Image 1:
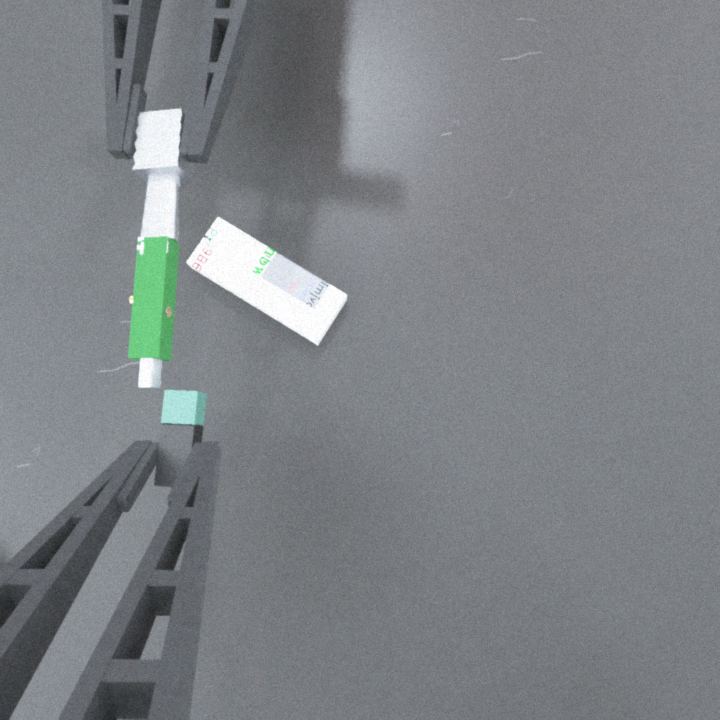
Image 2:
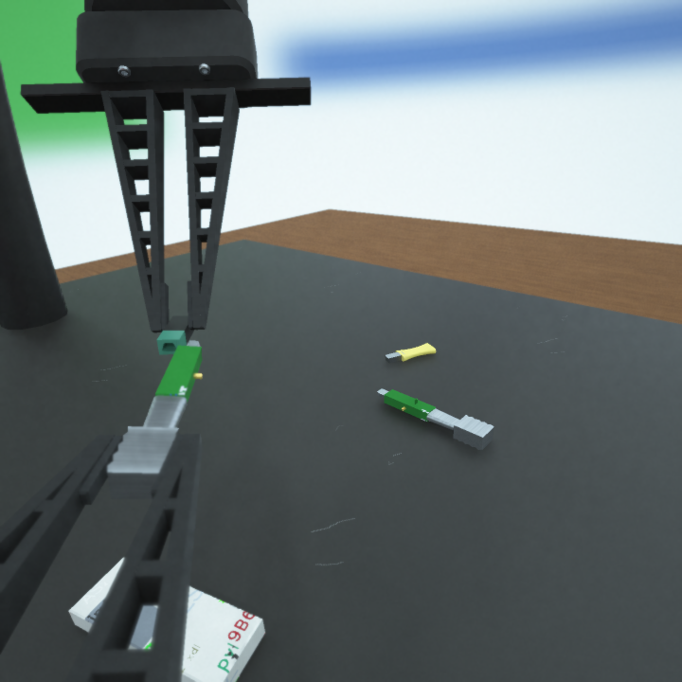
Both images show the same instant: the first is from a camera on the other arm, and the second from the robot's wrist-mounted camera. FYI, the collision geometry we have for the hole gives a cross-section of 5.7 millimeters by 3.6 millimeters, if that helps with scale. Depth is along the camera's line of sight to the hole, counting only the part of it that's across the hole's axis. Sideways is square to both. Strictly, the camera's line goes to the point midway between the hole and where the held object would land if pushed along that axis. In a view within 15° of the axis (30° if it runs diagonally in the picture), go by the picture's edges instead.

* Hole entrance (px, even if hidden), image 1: (186, 391)
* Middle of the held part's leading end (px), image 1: (147, 387)
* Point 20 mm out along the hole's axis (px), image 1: (194, 317)
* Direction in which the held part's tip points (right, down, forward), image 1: [-0.01, 0.99, -0.16]
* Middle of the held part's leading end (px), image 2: (193, 344)
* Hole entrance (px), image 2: (169, 347)
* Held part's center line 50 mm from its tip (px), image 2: (162, 421)
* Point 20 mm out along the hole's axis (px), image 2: (153, 373)
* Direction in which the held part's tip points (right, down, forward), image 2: [-0.11, -0.44, 0.89]
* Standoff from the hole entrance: 0.5 mm
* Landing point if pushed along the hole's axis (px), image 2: (194, 343)
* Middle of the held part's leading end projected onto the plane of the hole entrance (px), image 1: (147, 389)
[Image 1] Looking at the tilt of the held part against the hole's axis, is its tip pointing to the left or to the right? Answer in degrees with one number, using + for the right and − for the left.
2
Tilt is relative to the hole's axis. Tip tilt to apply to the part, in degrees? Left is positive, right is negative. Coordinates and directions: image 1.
+2°
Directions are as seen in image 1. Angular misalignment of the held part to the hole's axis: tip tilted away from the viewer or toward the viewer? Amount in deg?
Toward, 1°
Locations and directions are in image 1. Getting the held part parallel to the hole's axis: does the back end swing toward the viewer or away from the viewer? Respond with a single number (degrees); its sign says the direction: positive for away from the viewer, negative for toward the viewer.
-1
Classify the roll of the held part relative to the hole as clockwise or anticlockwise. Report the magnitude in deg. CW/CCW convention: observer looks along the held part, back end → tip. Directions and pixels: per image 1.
Clockwise, 6°
